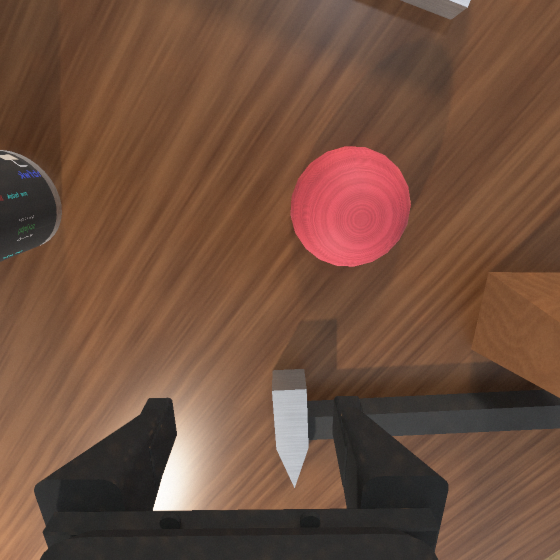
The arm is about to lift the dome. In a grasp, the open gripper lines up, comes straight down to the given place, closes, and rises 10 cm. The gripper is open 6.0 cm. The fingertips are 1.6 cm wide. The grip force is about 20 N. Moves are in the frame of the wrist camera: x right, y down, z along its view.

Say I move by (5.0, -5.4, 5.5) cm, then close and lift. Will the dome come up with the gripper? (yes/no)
no
